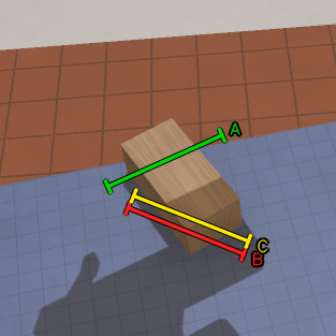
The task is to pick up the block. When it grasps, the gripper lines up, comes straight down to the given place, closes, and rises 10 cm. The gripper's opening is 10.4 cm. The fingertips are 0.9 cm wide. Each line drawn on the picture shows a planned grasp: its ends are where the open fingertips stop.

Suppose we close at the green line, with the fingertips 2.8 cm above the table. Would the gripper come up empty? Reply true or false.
false
